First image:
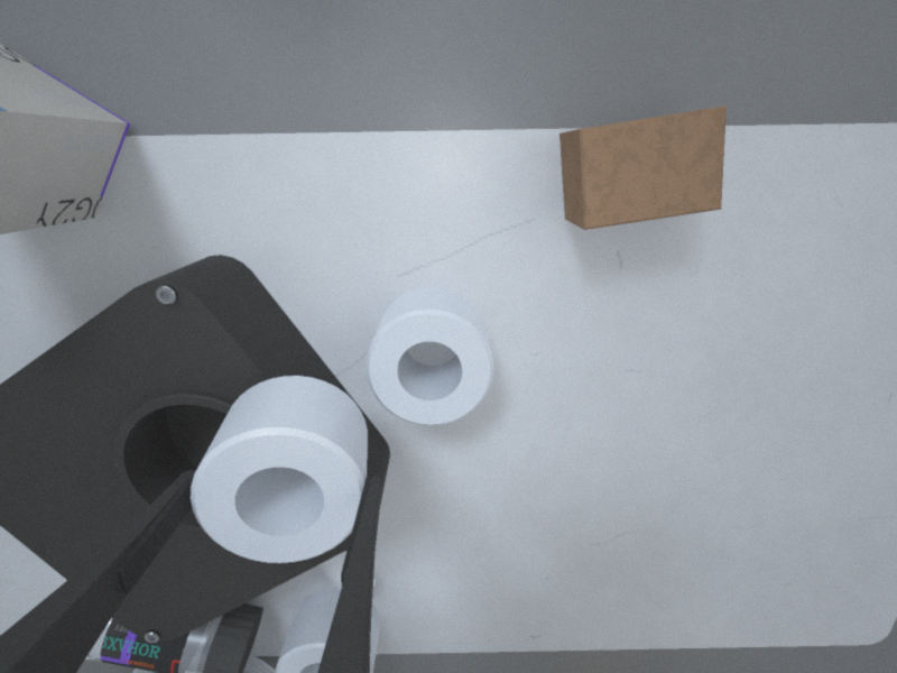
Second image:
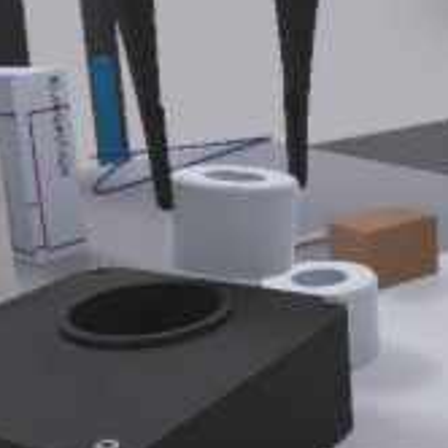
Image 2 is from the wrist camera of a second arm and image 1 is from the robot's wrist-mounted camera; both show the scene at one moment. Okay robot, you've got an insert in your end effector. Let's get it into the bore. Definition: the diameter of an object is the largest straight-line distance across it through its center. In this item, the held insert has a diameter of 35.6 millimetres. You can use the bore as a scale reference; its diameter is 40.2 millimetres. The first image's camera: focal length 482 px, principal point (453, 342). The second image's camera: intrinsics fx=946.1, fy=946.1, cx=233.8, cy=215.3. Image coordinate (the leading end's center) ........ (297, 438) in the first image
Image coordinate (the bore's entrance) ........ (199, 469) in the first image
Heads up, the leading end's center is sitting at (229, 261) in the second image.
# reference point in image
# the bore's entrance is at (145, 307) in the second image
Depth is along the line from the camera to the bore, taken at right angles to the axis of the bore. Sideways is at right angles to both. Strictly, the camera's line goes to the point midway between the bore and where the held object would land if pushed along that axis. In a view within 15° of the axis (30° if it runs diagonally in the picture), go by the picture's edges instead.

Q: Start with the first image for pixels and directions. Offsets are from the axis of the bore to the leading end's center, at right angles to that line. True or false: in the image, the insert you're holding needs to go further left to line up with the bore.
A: True
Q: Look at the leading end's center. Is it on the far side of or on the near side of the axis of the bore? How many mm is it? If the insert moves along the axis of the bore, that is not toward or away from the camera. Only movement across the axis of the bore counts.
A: 27.0 mm to the near side
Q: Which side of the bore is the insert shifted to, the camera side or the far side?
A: The camera side, 27.0 mm.
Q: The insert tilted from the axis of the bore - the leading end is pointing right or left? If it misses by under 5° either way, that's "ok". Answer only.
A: left
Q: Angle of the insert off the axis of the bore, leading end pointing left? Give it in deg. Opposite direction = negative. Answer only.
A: 7.2
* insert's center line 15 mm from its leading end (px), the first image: (287, 474)
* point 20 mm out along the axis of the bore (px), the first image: (158, 521)
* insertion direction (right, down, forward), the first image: [-0.01, -0.36, 0.93]
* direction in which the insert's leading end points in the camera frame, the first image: [-0.15, -0.38, 0.91]
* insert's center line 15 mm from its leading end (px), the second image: (232, 209)
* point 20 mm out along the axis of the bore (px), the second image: (137, 232)
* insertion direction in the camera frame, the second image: [0.08, 0.97, 0.24]
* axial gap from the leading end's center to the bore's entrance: 3.7 mm
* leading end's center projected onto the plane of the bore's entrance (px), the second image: (230, 274)
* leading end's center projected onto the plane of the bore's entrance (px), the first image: (301, 430)
